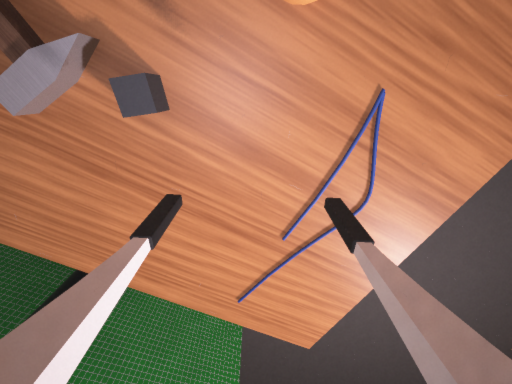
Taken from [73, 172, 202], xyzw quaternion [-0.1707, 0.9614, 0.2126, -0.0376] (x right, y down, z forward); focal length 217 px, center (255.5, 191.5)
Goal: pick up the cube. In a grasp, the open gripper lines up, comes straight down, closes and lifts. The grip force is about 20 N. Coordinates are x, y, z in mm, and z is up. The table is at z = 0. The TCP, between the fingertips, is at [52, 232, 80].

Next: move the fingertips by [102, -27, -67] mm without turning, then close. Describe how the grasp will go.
It's held firmly, and lifts cleanly.

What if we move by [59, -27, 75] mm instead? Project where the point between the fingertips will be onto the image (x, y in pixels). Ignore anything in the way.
[52, 174]

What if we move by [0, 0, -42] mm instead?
[254, 176]

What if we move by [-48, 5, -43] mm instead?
[304, 200]

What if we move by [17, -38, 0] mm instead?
[248, 133]
